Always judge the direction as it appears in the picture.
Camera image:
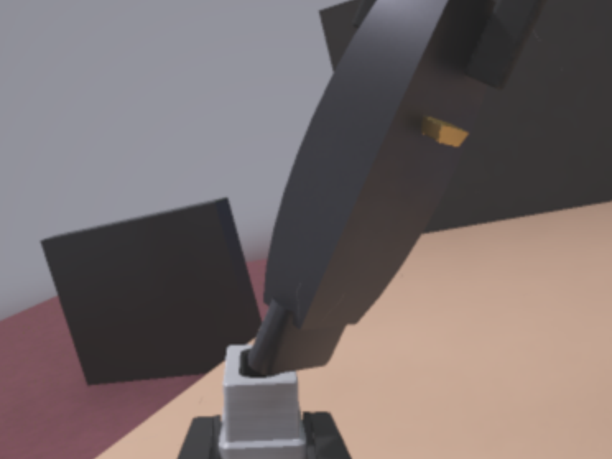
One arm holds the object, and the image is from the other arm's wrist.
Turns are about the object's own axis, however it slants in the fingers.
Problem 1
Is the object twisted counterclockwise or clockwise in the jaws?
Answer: clockwise

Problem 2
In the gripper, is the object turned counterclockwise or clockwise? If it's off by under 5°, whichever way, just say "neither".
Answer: clockwise
